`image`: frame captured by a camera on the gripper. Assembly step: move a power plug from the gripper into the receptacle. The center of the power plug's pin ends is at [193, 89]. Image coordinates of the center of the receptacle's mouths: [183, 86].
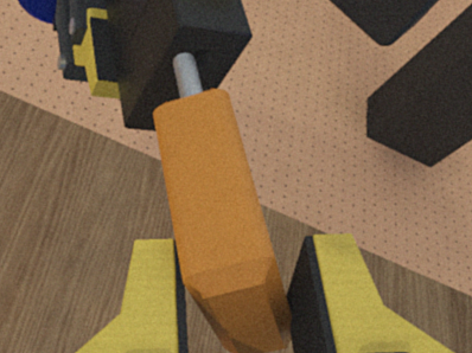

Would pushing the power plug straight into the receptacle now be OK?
Not yet. Swing the power plug's back end 4.9° away from the viewer, pivoting on its tip. Roll it 35.8° clockwise, as seen from its back end. Move the power plug 0.0019 m to the left and 0.0031 m away from the viewer. Then push it straight in.
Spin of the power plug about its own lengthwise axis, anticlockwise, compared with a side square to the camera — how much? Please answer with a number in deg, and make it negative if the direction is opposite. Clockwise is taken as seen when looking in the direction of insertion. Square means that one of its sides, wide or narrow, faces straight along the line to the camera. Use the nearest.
4.0
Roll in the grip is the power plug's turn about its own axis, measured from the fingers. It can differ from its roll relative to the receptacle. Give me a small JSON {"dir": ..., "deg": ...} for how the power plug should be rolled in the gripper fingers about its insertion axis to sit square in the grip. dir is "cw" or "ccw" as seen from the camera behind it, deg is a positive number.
{"dir": "cw", "deg": 14.4}
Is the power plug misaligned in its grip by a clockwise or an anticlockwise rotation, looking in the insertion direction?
Anticlockwise
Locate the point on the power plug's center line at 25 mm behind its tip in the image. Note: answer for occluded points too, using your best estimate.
[216, 185]
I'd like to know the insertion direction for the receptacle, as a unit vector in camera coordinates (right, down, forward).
[-0.16, -0.84, 0.52]
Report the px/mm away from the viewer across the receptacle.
2.8
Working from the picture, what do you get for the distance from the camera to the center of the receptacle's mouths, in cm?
13.4 cm
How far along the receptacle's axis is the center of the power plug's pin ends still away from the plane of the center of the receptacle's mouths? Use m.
0.0038 m
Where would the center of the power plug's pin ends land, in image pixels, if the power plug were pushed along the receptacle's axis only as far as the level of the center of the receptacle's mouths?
[190, 75]
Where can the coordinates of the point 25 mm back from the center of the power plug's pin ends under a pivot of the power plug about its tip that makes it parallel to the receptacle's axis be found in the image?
[217, 191]
